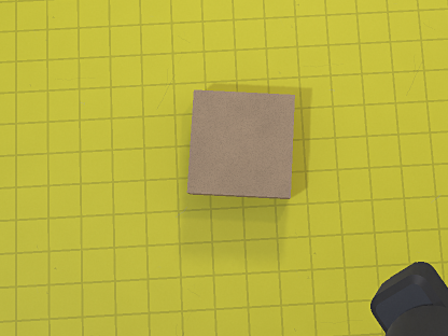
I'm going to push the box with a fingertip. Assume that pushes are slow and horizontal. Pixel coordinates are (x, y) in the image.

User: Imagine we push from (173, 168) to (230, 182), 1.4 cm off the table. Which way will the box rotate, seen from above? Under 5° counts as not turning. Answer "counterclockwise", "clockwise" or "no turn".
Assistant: counterclockwise
